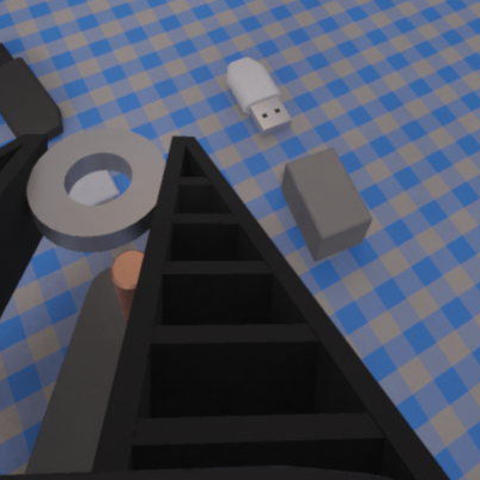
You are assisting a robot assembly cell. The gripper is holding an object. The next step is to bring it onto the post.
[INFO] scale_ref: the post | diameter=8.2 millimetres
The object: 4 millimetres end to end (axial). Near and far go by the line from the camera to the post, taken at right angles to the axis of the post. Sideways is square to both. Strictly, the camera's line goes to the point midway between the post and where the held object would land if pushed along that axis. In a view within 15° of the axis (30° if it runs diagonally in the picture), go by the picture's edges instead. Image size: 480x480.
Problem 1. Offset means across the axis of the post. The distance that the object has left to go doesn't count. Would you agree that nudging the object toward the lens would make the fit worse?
Yes
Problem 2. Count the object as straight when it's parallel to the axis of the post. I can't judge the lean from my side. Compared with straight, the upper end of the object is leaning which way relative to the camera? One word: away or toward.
away
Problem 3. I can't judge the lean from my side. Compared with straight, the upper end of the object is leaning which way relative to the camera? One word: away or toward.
away
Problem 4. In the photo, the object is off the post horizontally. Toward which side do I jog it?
The right side
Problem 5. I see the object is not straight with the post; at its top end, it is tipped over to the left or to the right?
It is tipped to the right.
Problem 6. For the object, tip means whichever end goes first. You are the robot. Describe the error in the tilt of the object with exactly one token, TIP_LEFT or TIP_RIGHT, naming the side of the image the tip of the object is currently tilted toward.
TIP_LEFT
